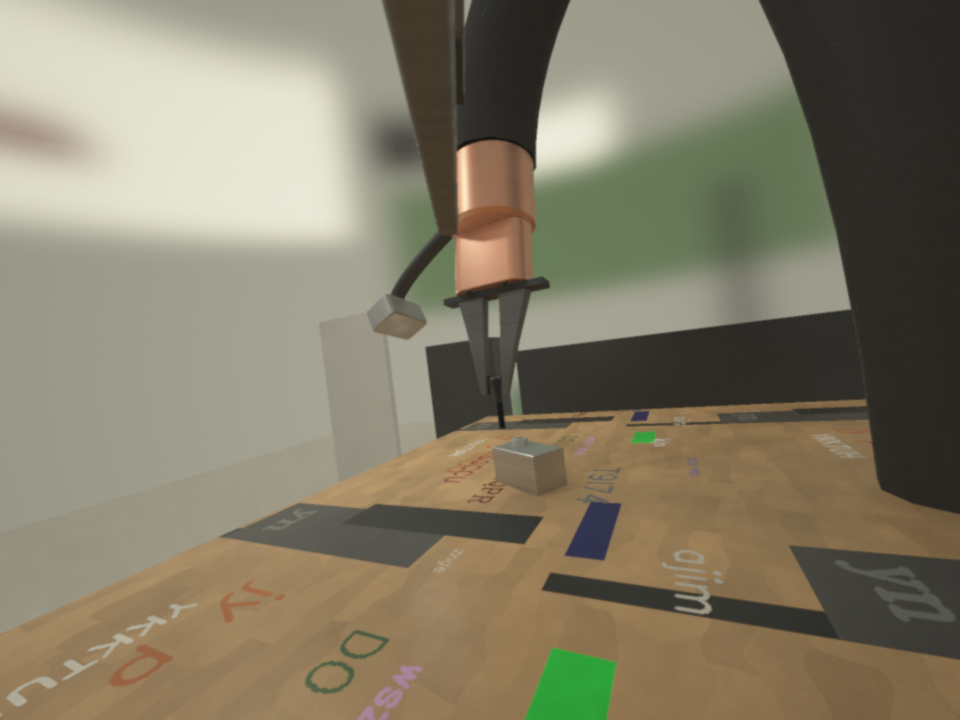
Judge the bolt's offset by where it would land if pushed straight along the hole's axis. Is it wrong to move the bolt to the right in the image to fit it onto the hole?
No
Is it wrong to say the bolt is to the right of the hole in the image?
Yes
